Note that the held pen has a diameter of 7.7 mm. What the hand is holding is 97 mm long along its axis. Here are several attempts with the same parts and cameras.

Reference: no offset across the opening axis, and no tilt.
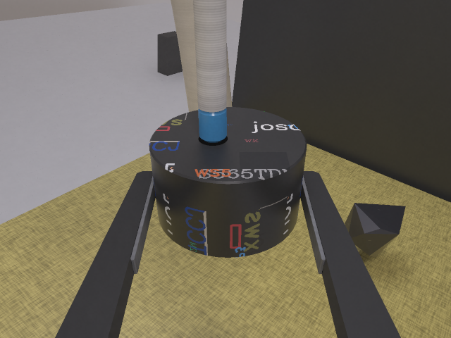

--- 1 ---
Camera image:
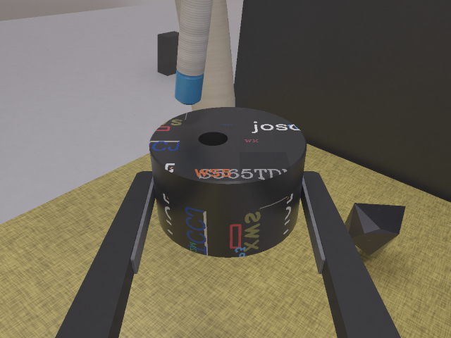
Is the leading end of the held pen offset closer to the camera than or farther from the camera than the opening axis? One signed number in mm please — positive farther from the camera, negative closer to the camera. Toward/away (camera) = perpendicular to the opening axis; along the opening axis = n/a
10.0

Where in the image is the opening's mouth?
(213, 138)

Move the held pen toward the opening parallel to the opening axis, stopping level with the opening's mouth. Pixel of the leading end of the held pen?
(189, 123)

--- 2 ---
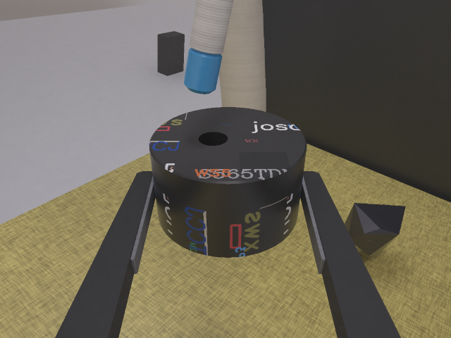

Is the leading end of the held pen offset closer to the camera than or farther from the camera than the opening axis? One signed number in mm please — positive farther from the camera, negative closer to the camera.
-8.6

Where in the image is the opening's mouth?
(213, 138)

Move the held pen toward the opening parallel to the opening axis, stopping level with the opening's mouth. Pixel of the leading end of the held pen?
(201, 154)

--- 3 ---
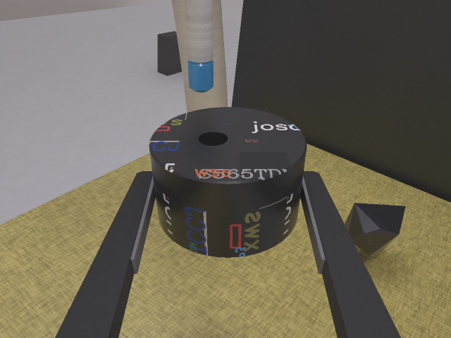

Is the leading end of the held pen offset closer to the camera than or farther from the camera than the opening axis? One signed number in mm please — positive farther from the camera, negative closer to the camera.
18.7

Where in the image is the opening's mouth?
(213, 138)

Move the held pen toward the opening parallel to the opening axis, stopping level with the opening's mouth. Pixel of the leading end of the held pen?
(201, 111)

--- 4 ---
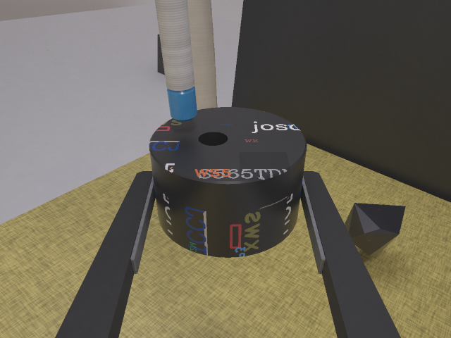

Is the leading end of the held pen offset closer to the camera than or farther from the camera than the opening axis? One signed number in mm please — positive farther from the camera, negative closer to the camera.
6.1

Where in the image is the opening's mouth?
(213, 138)

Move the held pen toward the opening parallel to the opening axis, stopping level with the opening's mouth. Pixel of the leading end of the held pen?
(185, 129)

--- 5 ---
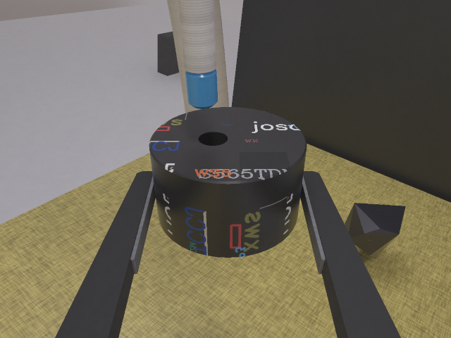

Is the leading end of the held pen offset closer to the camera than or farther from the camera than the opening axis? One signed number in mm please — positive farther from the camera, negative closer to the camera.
-3.2

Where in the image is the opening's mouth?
(213, 138)

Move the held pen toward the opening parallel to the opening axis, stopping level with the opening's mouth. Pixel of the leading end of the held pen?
(204, 144)
